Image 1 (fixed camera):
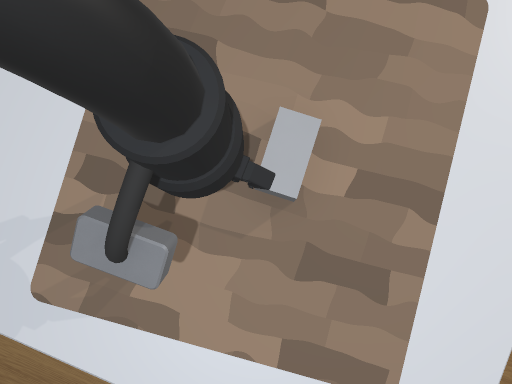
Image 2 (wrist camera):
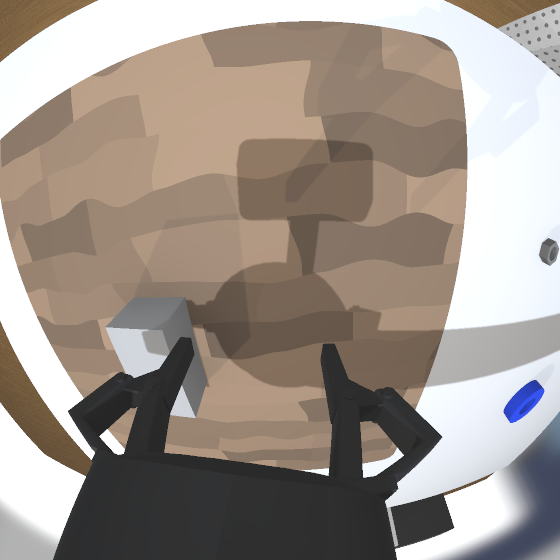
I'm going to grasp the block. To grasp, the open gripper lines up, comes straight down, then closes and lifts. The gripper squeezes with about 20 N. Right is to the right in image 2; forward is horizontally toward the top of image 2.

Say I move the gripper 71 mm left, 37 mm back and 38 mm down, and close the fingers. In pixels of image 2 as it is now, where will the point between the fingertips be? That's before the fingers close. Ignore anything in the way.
[165, 351]

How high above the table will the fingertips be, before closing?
9 mm

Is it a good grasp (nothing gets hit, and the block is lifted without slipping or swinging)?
Yes

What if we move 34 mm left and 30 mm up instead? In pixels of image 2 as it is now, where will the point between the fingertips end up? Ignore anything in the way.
[165, 392]

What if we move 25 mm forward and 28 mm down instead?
[258, 276]

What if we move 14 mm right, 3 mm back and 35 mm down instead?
[285, 315]

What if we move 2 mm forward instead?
[255, 348]
